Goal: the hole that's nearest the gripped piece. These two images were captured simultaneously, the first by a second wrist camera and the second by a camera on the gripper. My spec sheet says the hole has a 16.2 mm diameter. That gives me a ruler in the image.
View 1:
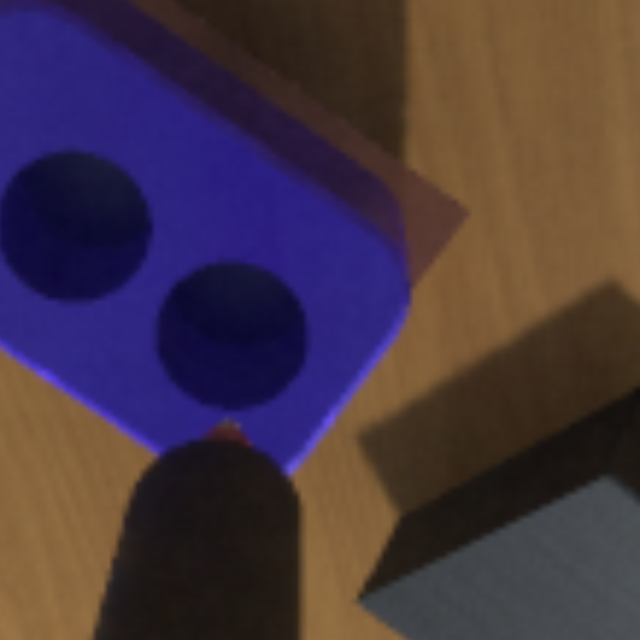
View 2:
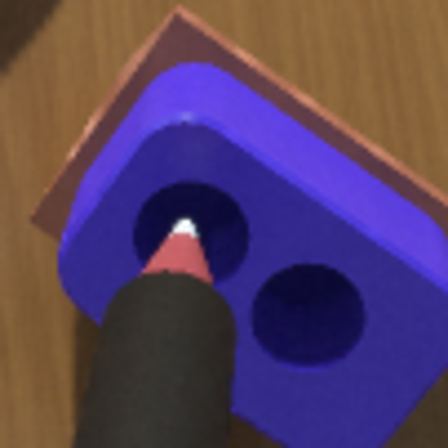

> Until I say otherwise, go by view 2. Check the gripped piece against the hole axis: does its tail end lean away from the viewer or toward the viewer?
away

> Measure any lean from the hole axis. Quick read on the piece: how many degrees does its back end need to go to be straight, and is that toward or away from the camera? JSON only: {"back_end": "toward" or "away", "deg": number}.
{"back_end": "toward", "deg": 3}

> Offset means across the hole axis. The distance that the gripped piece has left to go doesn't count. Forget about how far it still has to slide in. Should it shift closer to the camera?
No

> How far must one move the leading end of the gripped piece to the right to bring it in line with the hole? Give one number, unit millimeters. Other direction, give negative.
1

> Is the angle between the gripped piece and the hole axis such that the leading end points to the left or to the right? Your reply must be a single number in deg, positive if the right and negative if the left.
0

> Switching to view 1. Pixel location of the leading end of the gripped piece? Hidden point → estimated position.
(228, 426)

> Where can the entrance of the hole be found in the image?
(232, 336)

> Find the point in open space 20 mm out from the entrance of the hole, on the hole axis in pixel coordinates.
(223, 388)

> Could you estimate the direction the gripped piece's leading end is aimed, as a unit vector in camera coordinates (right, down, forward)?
[-0.03, -0.20, 0.98]

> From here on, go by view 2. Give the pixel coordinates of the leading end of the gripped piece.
(185, 224)

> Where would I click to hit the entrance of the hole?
(191, 237)

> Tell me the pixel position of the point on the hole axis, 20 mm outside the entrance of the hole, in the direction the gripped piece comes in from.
(184, 287)

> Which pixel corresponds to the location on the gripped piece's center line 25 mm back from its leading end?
(174, 299)

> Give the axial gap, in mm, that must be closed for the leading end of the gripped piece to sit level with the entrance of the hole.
13 mm

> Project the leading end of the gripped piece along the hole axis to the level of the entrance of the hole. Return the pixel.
(190, 195)

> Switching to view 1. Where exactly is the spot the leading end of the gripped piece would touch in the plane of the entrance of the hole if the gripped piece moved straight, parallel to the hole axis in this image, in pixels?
(233, 392)

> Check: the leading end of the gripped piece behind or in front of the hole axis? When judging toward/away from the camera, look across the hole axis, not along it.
behind
